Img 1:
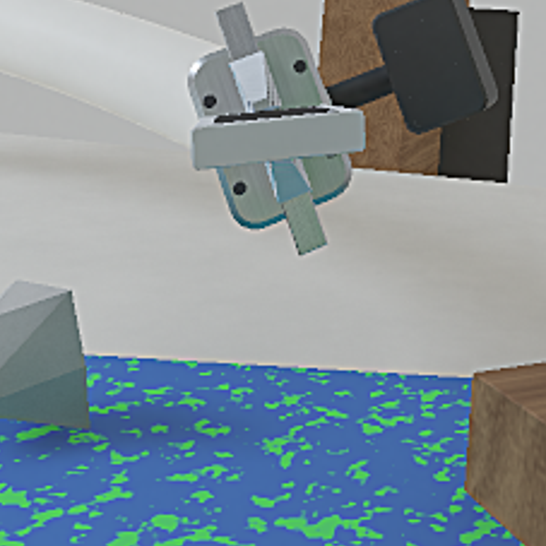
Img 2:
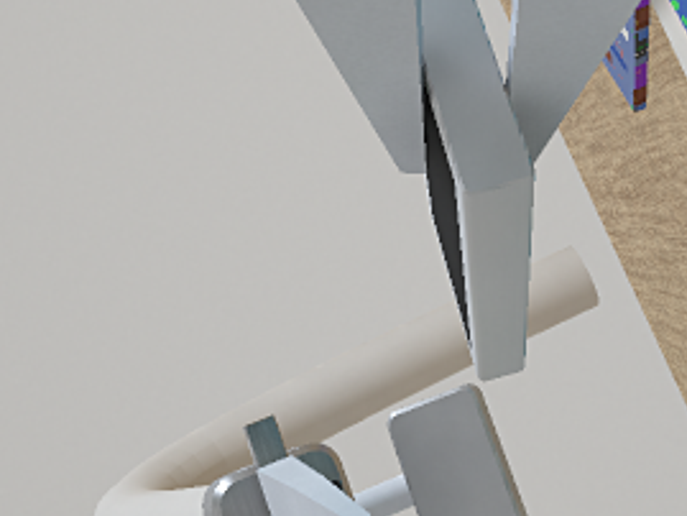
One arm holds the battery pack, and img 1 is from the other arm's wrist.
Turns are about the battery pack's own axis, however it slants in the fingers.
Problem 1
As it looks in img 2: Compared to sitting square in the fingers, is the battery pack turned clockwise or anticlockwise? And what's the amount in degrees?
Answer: 16 degrees anticlockwise

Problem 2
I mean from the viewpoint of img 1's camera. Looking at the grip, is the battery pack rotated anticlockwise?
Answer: no

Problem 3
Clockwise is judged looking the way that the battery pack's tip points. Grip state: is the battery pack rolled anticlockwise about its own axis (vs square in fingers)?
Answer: yes
